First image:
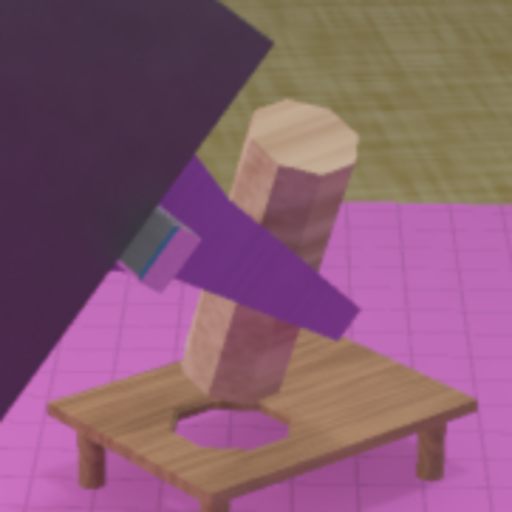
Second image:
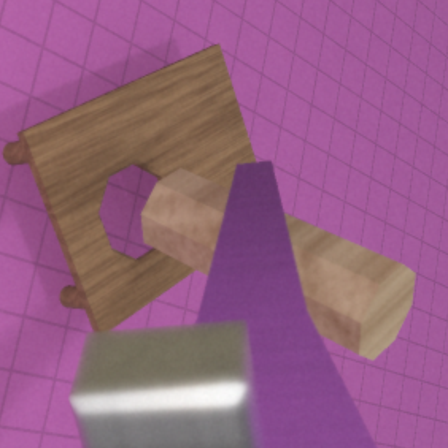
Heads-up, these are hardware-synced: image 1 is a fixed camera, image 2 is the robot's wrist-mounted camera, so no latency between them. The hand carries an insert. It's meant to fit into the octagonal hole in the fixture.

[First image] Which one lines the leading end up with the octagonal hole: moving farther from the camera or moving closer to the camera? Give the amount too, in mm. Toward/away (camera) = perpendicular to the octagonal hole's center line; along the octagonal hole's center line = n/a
Closer, 0.1 mm
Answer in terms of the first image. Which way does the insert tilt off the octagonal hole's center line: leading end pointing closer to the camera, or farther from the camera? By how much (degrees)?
Farther, 19 degrees
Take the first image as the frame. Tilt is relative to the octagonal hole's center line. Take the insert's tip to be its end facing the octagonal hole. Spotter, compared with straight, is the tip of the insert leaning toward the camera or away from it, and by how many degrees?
Away from the camera, 19°
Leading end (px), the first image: [232, 367]
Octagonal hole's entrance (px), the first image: [232, 421]
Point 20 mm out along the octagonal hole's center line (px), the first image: [233, 314]
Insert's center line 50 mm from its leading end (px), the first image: [302, 142]
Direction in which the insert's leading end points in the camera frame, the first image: [-0.21, 0.72, 0.66]
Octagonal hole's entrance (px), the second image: [139, 211]
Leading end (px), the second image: [171, 209]
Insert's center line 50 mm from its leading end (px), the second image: [381, 310]
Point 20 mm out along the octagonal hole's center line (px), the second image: [205, 209]
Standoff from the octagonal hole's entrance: 10.2 mm
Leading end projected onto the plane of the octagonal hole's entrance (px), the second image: [139, 211]
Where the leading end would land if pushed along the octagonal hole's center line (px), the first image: [231, 421]
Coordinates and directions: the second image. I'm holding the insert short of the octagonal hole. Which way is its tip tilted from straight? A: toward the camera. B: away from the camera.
A
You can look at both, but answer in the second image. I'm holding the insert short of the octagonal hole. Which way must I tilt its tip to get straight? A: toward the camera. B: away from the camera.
B
